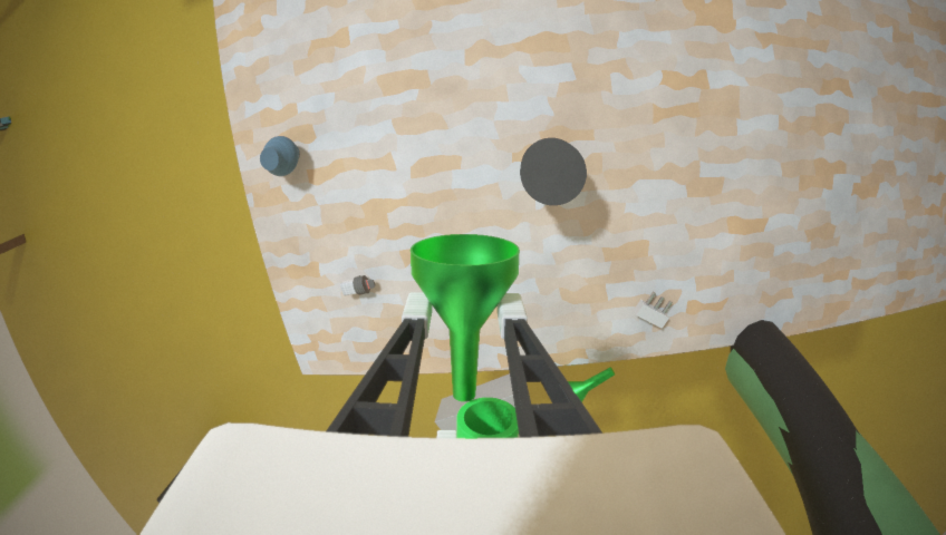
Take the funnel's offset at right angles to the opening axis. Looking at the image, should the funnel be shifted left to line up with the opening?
No
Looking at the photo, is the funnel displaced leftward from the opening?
Yes
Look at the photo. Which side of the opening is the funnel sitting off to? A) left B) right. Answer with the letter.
A
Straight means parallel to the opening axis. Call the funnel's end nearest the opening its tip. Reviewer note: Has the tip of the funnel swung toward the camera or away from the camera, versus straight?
The tip has swung 5° toward the camera.
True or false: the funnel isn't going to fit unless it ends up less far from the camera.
True
